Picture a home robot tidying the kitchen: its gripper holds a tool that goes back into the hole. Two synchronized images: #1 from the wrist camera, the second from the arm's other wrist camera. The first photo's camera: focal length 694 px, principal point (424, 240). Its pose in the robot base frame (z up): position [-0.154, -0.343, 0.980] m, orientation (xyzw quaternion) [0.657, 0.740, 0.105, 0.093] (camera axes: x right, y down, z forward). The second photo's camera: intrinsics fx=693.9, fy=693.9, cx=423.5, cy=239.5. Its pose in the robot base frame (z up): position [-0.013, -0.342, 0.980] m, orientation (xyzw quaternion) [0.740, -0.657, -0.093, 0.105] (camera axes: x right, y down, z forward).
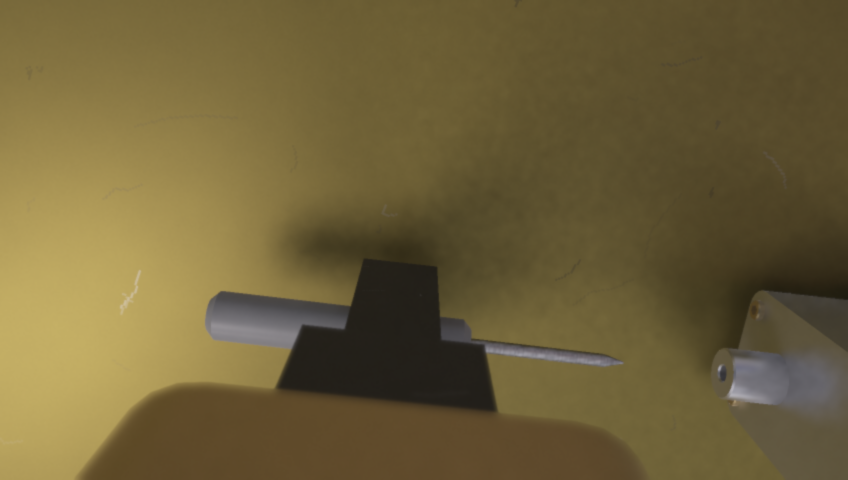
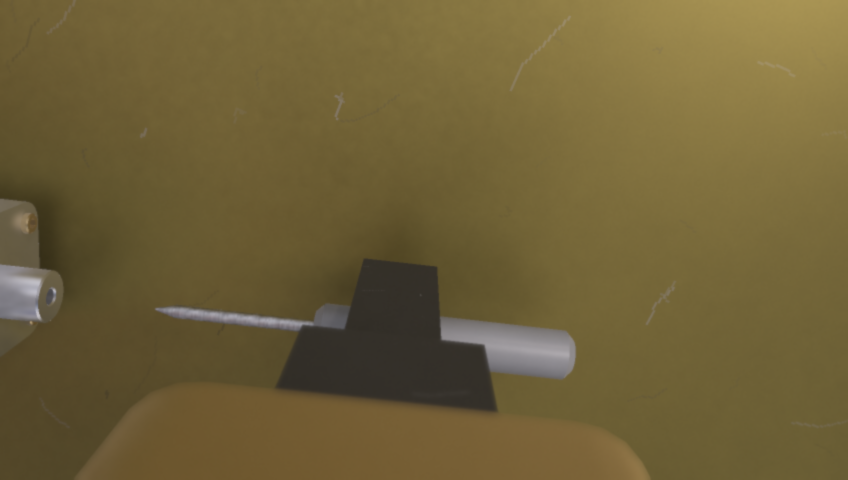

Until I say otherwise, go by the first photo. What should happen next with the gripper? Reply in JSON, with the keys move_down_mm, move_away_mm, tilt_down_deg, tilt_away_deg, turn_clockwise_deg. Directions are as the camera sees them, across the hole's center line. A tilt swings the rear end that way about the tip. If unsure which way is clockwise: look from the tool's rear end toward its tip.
{"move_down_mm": -0.1, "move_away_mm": 0.3, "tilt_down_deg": 0, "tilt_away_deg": 0, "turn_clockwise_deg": 0}
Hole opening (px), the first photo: (722, 373)
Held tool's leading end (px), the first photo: (623, 362)
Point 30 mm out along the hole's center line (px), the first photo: (603, 360)
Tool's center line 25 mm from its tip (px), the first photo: (523, 351)
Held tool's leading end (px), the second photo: (155, 309)
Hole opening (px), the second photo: (51, 296)
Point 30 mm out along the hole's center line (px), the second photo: (176, 310)
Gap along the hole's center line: 25.2 mm
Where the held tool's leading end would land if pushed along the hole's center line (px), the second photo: (50, 297)
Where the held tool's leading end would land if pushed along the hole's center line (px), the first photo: (722, 373)
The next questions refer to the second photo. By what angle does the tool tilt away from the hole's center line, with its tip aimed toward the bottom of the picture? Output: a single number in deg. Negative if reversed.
0
